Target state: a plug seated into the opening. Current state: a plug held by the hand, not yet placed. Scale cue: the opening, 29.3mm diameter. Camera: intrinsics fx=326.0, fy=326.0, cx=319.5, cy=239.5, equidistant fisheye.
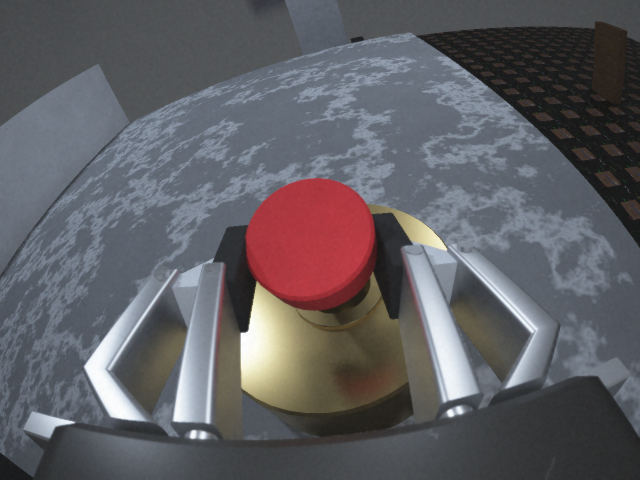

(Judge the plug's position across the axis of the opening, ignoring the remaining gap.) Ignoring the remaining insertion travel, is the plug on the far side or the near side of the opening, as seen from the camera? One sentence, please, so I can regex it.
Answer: It is on the near side.

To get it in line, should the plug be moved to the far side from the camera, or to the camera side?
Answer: To the far side from the camera, 4 mm.

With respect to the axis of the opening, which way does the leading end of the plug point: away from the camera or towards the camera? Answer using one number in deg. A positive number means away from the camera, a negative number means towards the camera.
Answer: 21

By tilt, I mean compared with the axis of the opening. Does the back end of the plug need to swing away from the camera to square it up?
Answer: Yes
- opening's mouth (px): (337, 285)
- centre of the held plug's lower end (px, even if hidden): (332, 275)
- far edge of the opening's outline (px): (328, 262)
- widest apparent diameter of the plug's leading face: 55 px
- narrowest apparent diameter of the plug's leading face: 51 px
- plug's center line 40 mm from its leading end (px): (306, 234)
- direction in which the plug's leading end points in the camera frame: [0.22, 0.40, 0.89]
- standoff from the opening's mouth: 11 mm
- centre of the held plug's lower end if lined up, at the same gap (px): (331, 269)
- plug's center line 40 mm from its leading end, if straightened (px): (301, 198)
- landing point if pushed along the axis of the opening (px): (338, 291)
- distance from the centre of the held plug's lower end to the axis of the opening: 4 mm
